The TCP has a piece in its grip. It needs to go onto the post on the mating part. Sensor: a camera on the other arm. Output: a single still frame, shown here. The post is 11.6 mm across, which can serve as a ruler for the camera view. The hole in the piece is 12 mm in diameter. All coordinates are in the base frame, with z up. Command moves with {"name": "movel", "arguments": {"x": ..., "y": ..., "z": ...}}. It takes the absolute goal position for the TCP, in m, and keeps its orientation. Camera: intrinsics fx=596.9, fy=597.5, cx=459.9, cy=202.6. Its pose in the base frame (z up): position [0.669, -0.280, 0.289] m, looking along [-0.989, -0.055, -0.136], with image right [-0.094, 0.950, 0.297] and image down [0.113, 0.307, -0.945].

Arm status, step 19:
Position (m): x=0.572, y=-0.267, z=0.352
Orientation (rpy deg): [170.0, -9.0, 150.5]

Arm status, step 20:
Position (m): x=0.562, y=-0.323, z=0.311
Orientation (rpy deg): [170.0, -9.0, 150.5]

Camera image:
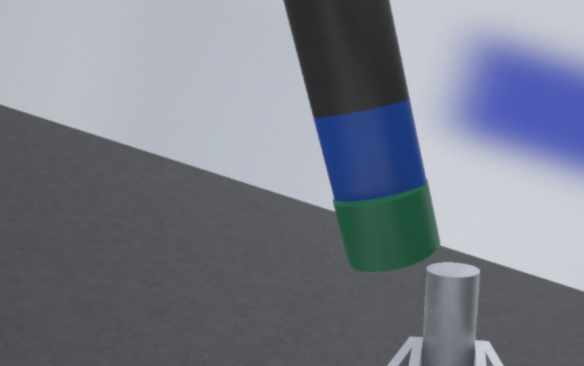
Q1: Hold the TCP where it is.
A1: {"name": "movel", "arguments": {"x": 0.562, "y": -0.323, "z": 0.311}}
